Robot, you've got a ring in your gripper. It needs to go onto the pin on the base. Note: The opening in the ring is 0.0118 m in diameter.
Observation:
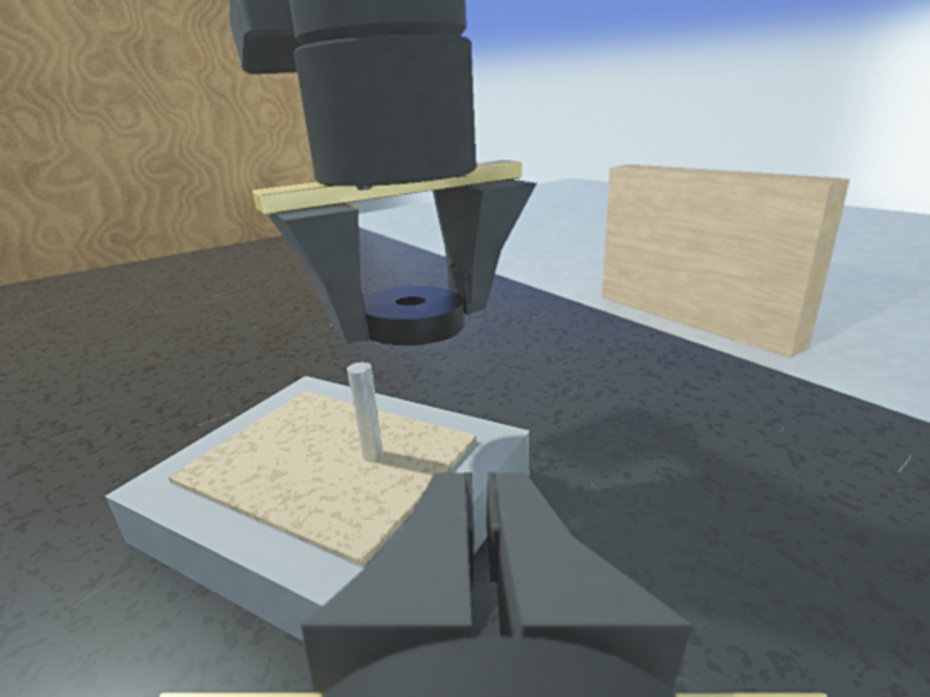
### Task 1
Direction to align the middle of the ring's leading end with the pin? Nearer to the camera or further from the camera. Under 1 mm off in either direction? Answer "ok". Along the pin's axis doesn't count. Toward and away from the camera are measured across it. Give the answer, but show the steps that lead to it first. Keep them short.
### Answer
Leading end at (412, 326), pin at (359, 367)
Gap along the axis ≈ 12.1 mm
Pushed straight on, it lands at (415, 354)
Its miss has a component of 6.0 px further from the camera
Scale that way ≈ 1.07 px/mm
Offset = 6.0 / 1.07 = 5.6 mm
Answer: nearer
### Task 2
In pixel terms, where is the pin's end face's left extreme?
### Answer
(347, 369)
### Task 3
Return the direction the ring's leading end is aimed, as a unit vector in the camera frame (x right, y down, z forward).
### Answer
[0.02, 0.91, 0.42]
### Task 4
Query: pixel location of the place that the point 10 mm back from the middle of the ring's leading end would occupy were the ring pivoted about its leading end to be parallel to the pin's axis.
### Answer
(409, 302)
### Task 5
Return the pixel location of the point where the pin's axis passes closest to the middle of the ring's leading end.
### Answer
(354, 339)
